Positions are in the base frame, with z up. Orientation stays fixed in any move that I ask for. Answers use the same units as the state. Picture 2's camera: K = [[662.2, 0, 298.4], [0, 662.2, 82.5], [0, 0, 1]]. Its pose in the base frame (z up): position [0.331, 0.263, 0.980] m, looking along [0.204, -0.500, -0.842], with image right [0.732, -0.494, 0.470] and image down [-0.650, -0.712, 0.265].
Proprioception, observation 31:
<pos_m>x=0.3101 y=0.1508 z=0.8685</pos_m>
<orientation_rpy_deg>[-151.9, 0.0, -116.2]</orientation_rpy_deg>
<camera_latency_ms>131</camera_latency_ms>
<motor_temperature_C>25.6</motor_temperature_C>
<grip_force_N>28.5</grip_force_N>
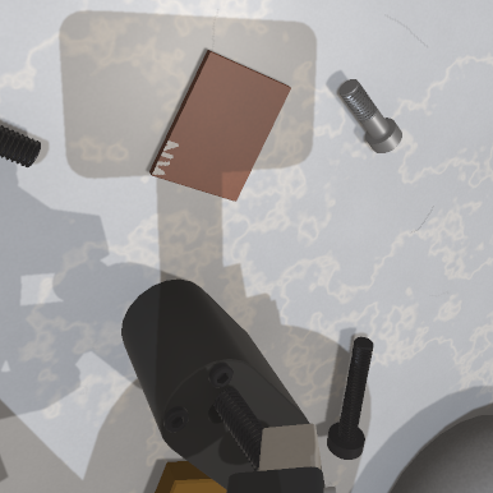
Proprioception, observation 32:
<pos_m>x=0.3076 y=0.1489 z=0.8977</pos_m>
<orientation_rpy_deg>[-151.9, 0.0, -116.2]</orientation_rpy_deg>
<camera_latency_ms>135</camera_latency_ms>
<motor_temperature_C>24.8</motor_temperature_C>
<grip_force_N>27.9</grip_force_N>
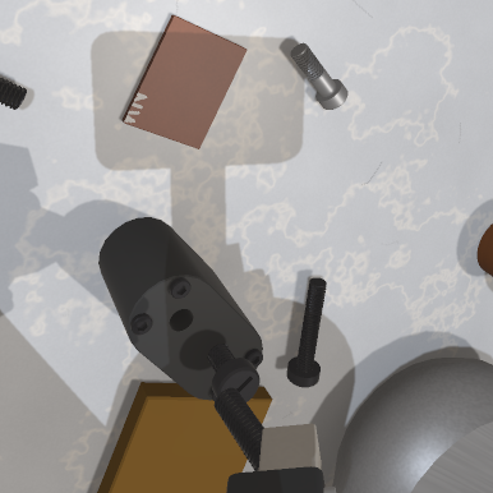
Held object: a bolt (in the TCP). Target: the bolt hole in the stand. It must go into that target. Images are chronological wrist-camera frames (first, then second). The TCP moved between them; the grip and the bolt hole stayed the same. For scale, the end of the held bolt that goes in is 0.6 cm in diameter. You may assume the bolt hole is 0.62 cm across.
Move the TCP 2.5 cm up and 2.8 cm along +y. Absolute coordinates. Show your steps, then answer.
Now at x=0.3076 y=0.1489 z=0.8977
Move by x=0.0000 y=0.0280 z=0.0250
x: 0.3076 + 0.0000 = 0.3076
y: 0.1489 + 0.0280 = 0.1769
z: 0.8977 + 0.0250 = 0.9227
Final answer: x=0.3076 y=0.1769 z=0.9227
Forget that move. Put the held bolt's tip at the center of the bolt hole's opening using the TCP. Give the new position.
x=0.3076 y=0.1489 z=0.8681
